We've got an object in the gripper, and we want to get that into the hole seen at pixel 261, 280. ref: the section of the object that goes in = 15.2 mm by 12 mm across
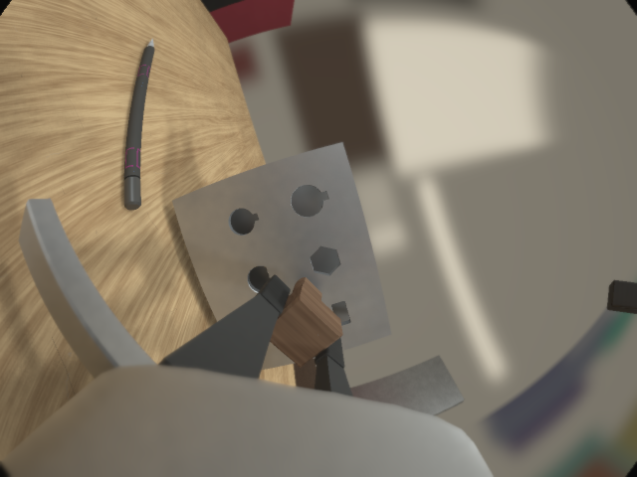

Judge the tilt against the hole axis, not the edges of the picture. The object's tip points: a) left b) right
b

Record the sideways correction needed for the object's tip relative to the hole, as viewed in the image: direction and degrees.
Left, 5°

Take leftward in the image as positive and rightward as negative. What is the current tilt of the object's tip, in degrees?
-5°

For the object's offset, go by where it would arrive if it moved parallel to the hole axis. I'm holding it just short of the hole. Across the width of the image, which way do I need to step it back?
To the left.

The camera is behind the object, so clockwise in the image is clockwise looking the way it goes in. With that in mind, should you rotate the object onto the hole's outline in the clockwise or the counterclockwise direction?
Rotate it in the clockwise direction.

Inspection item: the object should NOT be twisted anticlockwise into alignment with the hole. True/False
True
